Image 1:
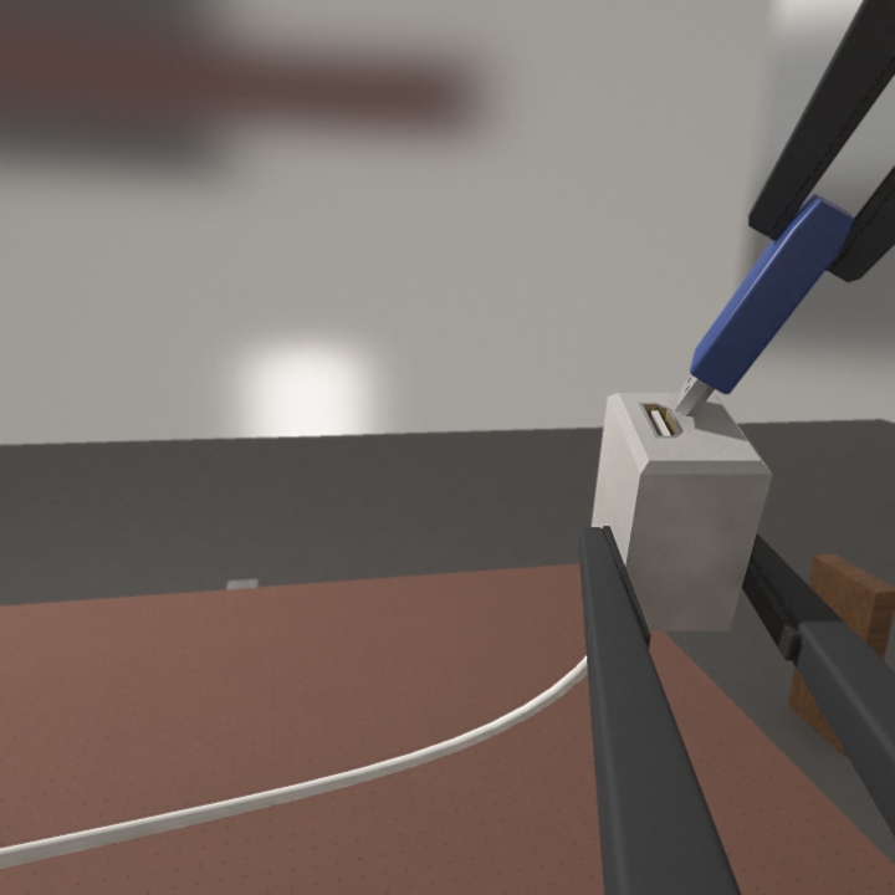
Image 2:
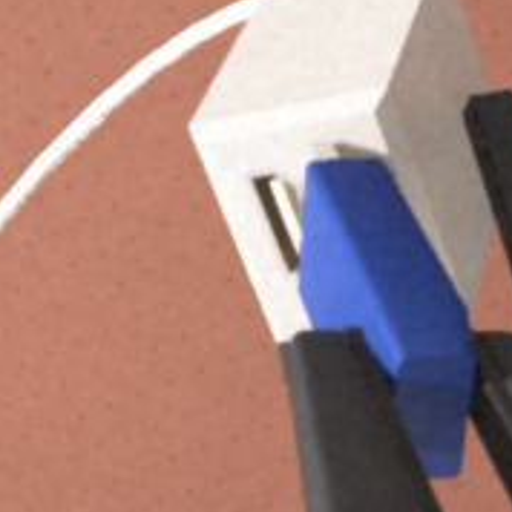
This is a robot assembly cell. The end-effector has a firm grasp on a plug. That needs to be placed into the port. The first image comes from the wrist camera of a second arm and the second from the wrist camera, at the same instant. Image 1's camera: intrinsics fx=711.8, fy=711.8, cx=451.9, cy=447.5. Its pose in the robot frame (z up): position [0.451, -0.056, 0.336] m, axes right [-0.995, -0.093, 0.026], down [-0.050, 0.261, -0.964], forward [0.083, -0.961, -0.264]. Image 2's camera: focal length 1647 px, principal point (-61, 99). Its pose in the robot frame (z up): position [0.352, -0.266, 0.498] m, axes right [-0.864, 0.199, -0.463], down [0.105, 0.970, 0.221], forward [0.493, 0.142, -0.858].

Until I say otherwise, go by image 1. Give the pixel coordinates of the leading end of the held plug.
(686, 404)

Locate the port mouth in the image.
(661, 419)

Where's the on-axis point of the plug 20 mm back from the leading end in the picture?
(741, 329)

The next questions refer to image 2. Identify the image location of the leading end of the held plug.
(323, 191)

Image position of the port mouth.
(288, 222)

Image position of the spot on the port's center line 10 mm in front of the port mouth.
(270, 266)

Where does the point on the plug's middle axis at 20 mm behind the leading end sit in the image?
(361, 273)

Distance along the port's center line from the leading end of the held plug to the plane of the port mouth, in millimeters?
1.4 mm

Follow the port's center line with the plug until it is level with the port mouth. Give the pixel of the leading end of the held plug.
(325, 185)

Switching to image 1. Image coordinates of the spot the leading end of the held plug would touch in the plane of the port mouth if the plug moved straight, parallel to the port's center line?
(685, 410)

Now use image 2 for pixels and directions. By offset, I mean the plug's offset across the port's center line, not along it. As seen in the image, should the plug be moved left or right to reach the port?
Left

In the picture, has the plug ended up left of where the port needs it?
No

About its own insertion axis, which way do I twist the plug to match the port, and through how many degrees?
Counterclockwise, through 22.4 degrees.

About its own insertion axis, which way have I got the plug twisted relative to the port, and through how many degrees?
Clockwise, through 22.4 degrees.

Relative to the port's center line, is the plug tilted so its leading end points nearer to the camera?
No

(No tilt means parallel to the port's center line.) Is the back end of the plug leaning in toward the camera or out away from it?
toward

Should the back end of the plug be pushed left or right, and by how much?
Left, 21.3°

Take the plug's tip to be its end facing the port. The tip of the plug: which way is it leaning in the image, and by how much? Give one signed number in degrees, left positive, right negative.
21.3°

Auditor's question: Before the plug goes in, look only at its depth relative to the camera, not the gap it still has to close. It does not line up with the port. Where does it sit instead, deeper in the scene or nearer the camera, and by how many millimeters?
Nearer the camera, 7.3 mm

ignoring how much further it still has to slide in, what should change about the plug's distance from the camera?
make it farther
